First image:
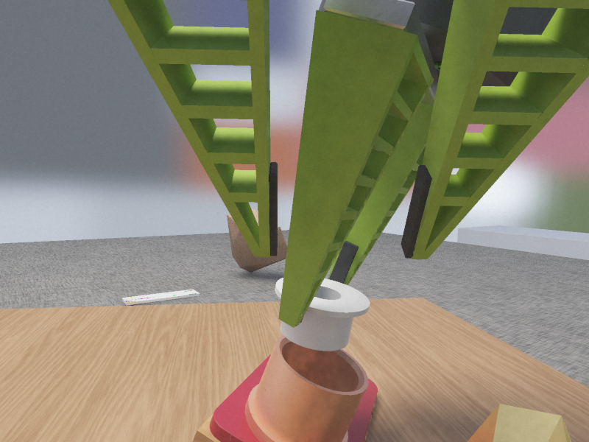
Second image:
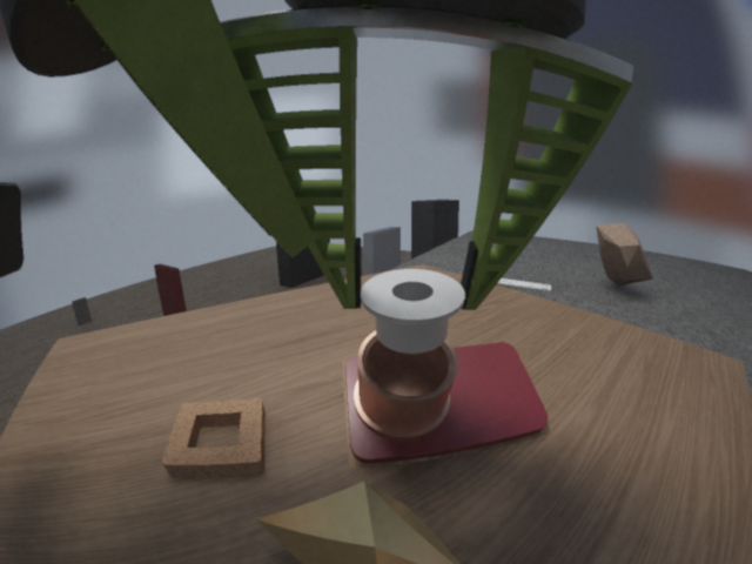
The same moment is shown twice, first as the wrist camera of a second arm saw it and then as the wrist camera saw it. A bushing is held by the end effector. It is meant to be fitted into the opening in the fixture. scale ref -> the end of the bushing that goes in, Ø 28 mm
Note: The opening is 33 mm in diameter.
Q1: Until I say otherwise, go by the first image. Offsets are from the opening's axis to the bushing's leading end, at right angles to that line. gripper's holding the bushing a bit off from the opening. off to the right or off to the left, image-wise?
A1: to the left
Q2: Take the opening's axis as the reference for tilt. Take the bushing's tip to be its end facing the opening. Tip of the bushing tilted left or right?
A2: Right
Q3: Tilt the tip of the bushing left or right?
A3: Left
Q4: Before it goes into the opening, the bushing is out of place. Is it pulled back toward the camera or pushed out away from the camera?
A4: Pushed out
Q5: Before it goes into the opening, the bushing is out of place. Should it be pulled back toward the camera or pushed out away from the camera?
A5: Pulled back
